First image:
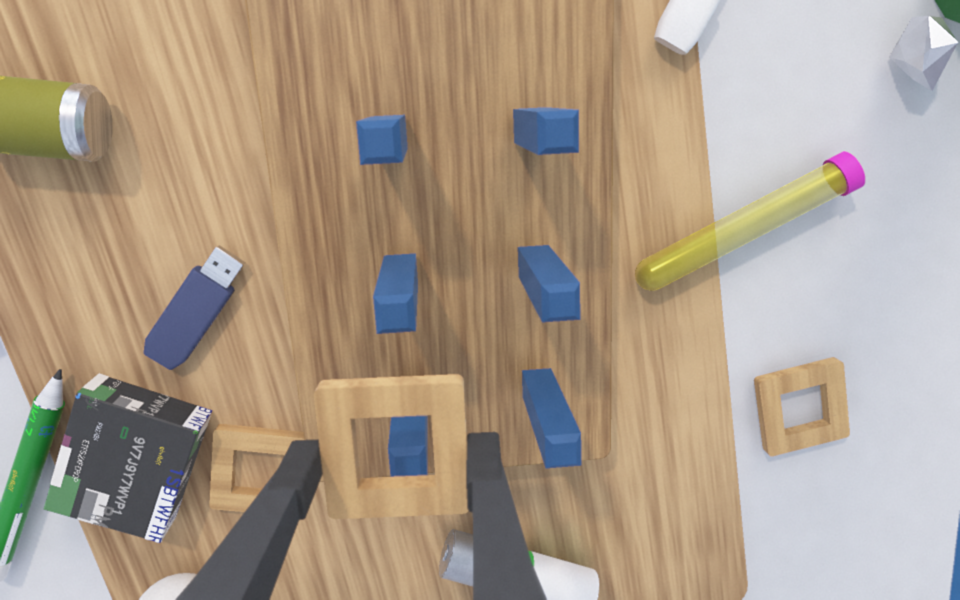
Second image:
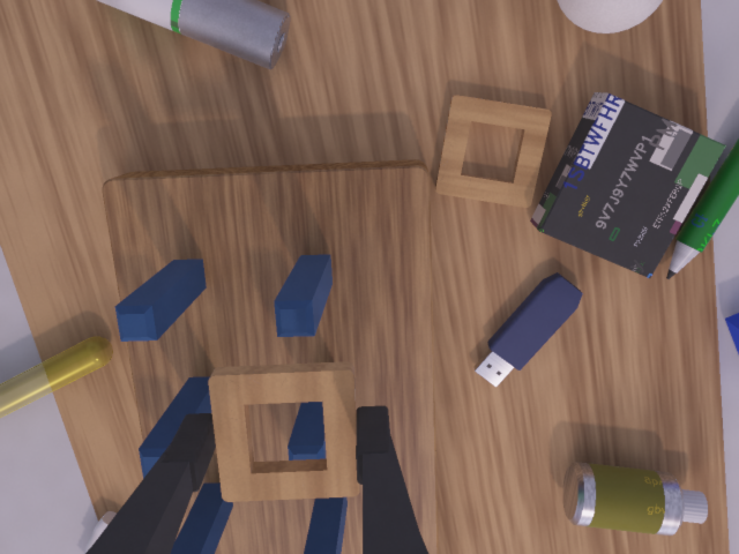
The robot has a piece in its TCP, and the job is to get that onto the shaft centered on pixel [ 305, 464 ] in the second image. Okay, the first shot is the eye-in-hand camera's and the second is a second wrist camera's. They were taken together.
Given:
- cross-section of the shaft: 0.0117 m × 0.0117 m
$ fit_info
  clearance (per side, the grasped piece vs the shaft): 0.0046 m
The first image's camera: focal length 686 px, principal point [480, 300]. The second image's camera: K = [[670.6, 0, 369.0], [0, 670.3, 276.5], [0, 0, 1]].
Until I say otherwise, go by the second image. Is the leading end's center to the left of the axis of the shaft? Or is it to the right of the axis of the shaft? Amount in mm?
8.0 mm left
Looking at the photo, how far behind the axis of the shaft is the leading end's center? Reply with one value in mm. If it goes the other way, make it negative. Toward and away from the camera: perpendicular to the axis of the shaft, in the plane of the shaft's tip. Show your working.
The second image: leading end at [288, 427], shaft at [305, 464]
The first image: leading end at [396, 442], shaft at [394, 316]
Let g be the gap along the axis, d the offset away from the second image's camera, and s the offset to the right in the second image
s ≈ -8.0 mm
In the second image it looks -8.6 mm out along the axis: 0.55 g + 0.84 d + 0.03 s = -8.6
In the first image it looks 33.4 mm out along the axis: 0.31 g - 0.95 d - 0.1 s = 33.4
Solving: g = 24.8 mm, d = -26.2 mm
Final answer: -26.2
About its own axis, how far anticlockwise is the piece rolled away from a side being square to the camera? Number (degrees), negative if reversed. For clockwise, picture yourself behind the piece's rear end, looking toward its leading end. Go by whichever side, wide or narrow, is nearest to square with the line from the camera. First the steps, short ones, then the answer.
Across its leading end, its midline runs from [219, 430] to [357, 424]
Square to the camera, that would run from [220, 414] to [355, 439]
So it's rolled about 15° anticlockwise
Final answer: 15
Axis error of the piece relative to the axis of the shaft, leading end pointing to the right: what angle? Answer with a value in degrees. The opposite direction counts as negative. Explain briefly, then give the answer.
Leading end at [288, 427]
10 mm back along its center line: [284, 446]
If it were straight, that would be at [282, 446]
The difference has a component of 2.2 px to the right
At about 3.82 px/mm, that's 2.2 / 3.82 = 0.6 mm
Its rear end leans asin(0.6 / 10) = 3° that way, so its leading end points to the left
Final answer: -3
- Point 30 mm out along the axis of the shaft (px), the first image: [389, 352]
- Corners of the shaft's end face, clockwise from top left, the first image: [380, 304], [406, 302], [408, 327], [382, 329]
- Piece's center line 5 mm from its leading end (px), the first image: [394, 451]
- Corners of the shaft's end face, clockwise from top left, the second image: [293, 454], [316, 454], [318, 474], [295, 475]
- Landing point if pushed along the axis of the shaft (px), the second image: [301, 387]
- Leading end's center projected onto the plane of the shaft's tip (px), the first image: [399, 402]
